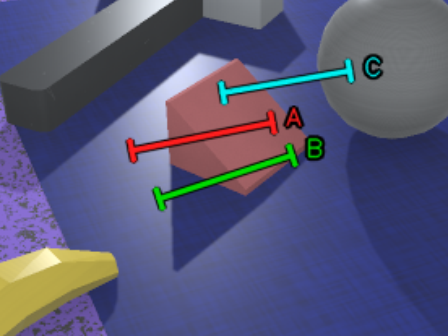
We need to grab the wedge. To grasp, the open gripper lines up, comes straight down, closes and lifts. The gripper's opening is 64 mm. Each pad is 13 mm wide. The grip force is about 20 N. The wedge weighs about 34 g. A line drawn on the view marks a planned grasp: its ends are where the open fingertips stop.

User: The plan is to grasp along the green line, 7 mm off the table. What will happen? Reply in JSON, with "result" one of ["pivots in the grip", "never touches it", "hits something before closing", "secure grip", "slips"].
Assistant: {"result": "slips"}
